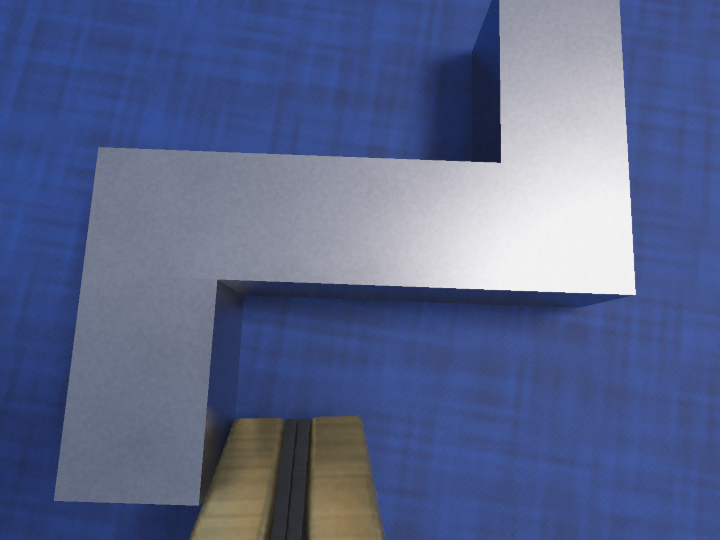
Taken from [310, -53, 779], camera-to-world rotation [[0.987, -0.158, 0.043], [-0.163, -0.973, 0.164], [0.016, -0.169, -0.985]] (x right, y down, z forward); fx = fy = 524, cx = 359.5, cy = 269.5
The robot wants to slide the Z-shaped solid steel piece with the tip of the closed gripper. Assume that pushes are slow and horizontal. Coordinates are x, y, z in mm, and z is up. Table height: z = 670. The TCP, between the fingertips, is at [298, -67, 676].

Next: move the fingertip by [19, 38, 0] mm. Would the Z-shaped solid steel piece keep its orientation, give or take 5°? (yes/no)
yes

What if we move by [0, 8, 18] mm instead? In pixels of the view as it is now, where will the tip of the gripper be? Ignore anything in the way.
[281, 408]
